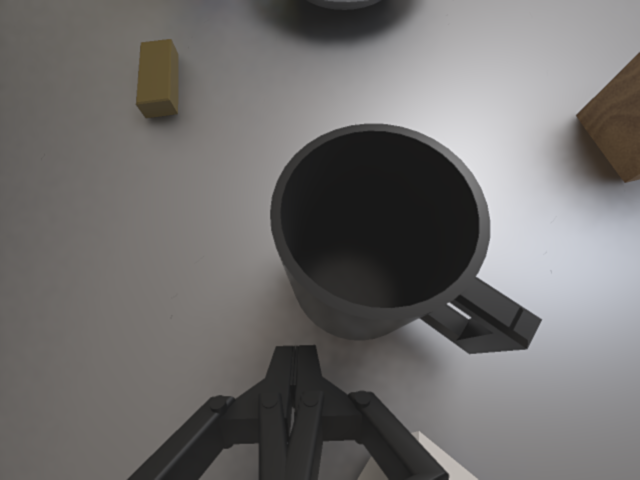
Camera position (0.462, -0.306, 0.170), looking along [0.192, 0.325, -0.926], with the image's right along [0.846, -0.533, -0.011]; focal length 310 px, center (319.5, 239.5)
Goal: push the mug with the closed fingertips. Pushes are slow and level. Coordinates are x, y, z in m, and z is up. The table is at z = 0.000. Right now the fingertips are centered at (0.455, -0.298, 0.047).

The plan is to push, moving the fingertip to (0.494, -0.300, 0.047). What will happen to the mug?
It slides, and turns counterclockwise by about 20° (seen from above).
